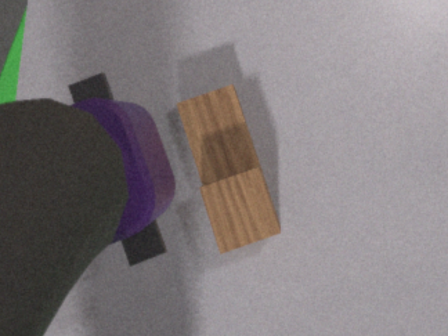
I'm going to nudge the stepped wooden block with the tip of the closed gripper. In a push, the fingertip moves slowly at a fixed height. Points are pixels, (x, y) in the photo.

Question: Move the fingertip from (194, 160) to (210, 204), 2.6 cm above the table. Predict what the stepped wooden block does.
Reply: It slides, and turns counterclockwise by about 15° (seen from above).
